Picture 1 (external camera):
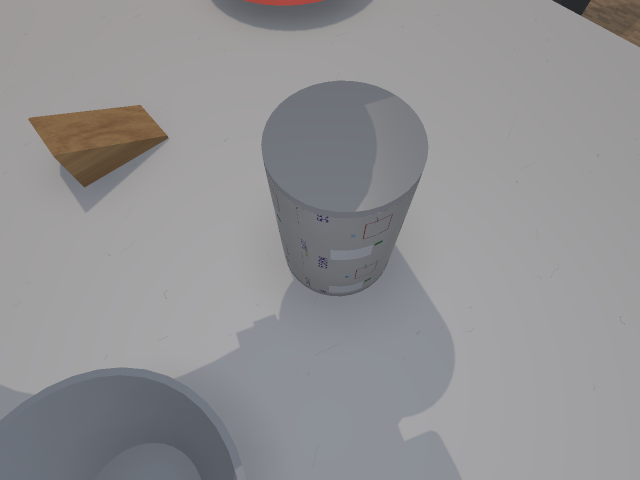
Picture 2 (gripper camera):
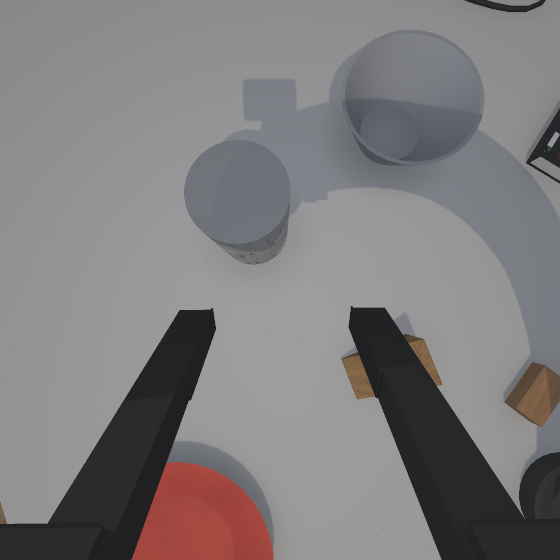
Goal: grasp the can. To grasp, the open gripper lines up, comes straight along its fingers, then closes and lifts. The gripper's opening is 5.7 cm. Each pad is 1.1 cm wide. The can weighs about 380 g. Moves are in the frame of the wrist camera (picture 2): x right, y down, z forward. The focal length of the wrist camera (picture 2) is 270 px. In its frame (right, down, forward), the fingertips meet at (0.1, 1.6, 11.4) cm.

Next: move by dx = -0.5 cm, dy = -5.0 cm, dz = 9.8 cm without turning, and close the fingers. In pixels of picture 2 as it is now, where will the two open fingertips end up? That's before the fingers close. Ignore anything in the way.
(238, 236) and (311, 235)

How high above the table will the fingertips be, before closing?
8.3 cm

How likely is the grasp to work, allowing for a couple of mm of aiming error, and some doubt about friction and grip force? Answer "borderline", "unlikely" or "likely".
unlikely

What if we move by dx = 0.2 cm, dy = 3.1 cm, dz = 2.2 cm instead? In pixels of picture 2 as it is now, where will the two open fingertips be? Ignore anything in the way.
(229, 374) and (342, 373)

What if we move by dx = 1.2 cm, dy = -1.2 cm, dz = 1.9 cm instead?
(248, 288) and (363, 286)
